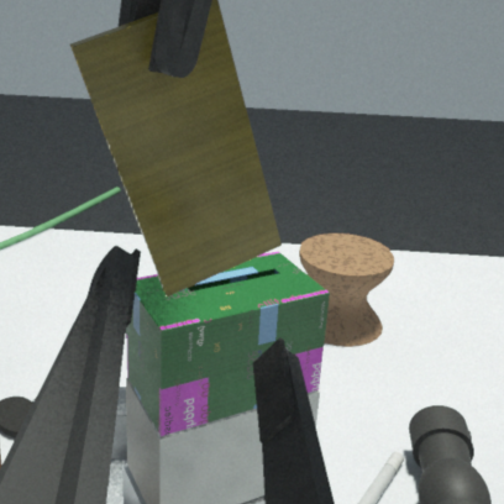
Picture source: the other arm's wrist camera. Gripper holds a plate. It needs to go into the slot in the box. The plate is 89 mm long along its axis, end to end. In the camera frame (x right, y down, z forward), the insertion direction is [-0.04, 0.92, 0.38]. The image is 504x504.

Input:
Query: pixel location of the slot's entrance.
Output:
(234, 279)

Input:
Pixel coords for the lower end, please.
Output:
(223, 268)

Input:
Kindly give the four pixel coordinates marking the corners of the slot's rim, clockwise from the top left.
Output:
(185, 286), (275, 268), (280, 273), (190, 291)

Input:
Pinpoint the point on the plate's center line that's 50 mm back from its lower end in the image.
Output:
(182, 140)

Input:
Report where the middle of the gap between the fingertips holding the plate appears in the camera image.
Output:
(152, 68)

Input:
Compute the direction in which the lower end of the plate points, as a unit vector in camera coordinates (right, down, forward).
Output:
[0.25, 0.83, 0.49]

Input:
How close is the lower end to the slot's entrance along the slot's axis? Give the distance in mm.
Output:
34 mm

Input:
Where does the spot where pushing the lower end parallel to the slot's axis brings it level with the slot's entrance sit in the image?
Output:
(219, 350)

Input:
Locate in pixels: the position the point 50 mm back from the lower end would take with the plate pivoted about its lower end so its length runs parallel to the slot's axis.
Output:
(229, 127)

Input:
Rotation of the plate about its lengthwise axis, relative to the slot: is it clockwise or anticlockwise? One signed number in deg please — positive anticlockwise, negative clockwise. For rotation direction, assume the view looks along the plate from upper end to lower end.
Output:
-6

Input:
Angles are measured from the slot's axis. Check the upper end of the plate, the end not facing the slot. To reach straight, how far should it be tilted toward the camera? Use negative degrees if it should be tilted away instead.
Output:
-9°

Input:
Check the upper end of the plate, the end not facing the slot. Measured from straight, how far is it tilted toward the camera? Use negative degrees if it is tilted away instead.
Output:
9°

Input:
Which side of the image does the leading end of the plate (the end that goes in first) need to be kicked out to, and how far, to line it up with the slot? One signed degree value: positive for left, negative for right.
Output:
16°

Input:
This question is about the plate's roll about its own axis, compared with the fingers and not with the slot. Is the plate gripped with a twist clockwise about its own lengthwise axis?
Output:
yes

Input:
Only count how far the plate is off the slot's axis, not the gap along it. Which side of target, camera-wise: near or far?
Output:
Near.

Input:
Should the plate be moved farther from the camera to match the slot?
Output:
Yes

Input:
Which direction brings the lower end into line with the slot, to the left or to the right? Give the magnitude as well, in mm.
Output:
right, 4 mm
